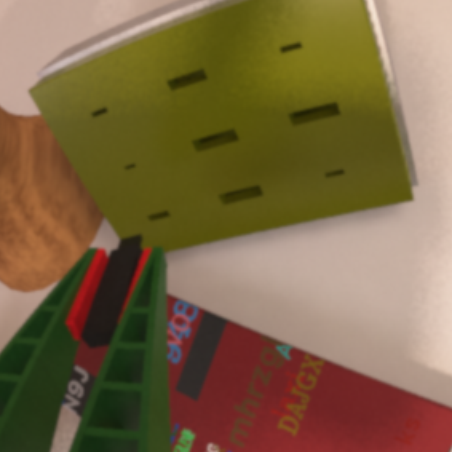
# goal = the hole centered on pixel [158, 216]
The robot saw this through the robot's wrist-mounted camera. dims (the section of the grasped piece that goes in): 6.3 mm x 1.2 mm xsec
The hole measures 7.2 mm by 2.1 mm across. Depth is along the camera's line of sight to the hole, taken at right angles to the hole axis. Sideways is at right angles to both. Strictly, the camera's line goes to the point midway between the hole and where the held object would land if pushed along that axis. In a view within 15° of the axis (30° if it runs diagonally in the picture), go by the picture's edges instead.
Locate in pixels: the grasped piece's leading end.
[131, 238]
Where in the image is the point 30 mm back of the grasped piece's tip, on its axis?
[106, 329]
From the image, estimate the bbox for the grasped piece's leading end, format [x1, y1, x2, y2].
[120, 233, 143, 242]
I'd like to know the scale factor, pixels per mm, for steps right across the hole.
3.4
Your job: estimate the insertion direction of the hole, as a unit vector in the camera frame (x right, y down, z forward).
[0.05, -0.69, 0.72]
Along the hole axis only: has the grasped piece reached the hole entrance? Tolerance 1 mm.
No
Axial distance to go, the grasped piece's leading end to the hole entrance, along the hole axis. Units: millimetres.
18.5 mm
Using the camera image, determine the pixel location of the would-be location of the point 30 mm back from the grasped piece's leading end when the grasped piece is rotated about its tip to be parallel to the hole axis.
[91, 326]
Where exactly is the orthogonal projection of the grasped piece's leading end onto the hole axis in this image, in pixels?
[139, 258]
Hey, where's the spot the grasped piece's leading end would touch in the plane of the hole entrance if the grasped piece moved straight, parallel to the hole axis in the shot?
[152, 196]
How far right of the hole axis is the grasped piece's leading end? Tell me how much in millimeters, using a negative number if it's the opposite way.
-4.2
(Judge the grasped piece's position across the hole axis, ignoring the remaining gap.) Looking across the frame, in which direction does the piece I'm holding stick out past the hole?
To the left.
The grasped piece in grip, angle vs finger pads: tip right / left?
Left
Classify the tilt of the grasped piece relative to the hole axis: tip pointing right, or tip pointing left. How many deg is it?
Left, 6 degrees
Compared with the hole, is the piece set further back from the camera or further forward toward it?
Further forward
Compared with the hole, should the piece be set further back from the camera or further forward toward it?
Further back
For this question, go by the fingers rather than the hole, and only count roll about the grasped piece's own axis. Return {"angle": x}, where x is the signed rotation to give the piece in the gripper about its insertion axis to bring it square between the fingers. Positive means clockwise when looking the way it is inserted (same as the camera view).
{"angle": 13}
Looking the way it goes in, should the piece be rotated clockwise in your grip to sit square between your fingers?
Yes
